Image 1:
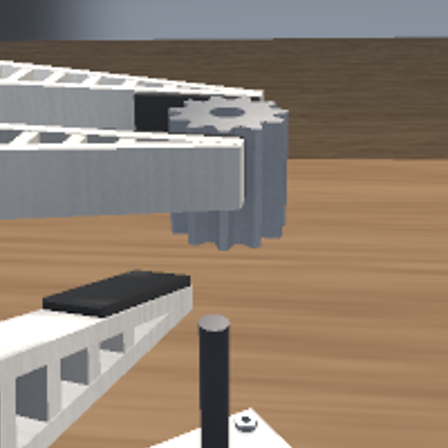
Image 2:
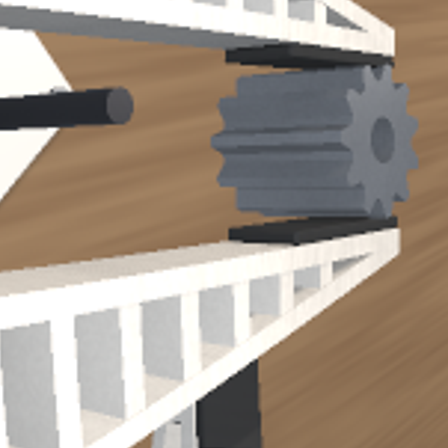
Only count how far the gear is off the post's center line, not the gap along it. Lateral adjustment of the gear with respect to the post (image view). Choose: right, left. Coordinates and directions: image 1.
Left
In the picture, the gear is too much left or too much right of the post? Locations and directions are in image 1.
Too much right
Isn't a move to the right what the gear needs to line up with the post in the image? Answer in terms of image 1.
No
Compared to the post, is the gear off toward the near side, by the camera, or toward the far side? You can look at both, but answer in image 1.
Toward the near side, 8.1 mm.
